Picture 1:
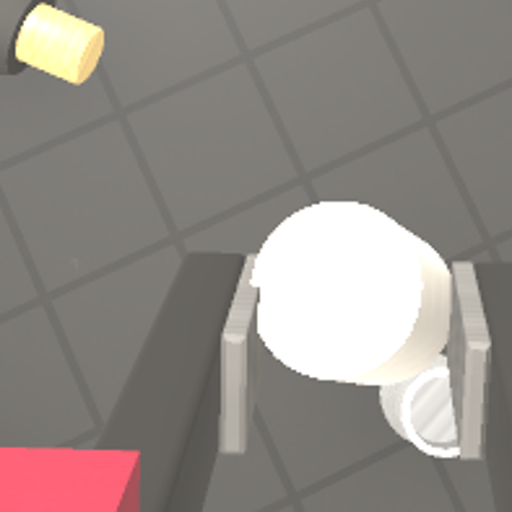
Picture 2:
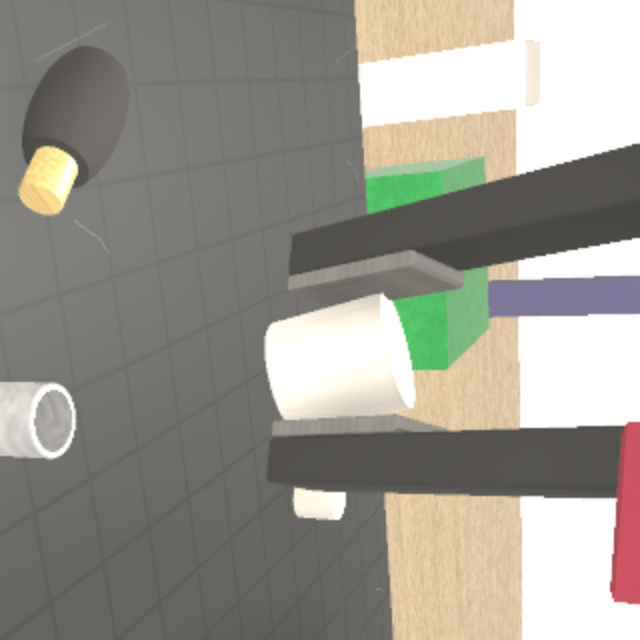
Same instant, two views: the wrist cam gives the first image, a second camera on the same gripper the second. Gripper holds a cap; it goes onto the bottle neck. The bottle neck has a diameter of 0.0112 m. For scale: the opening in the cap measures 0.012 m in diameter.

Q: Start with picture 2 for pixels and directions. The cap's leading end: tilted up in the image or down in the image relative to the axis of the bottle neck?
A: Down

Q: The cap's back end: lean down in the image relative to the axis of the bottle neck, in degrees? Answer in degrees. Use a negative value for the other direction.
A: -14

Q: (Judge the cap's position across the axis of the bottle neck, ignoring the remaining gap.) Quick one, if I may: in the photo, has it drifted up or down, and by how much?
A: Up, 7 mm

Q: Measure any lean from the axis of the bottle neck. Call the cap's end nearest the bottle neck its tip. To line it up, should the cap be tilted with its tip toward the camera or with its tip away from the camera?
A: Tilt it 6° with its tip away from the camera.

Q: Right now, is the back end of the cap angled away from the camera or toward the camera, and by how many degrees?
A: Away from the camera, 6 degrees

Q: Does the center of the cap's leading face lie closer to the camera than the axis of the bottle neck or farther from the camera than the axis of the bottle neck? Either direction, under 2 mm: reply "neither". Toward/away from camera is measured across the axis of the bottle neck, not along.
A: Farther

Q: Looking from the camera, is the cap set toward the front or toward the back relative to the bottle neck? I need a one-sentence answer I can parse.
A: It is set toward the back.
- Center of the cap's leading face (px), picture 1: [379, 306]
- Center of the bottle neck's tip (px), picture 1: [445, 412]
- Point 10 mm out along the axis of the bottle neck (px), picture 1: [451, 416]
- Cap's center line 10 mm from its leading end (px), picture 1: [353, 296]
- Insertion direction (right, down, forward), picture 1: [-0.05, 0.17, 0.98]
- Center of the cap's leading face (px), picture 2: [285, 378]
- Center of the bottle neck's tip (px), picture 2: [53, 420]
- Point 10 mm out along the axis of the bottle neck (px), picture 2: [110, 423]
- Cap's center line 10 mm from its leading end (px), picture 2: [352, 361]
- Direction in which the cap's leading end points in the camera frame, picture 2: [-0.90, 0.20, 0.39]
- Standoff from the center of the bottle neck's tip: 31 mm
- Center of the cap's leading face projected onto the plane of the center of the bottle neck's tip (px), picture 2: [106, 377]
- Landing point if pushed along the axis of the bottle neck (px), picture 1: [376, 313]

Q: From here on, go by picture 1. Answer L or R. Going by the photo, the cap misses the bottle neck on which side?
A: L

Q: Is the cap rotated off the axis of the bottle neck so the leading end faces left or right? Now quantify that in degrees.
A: 15° right

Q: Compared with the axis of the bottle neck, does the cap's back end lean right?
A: No
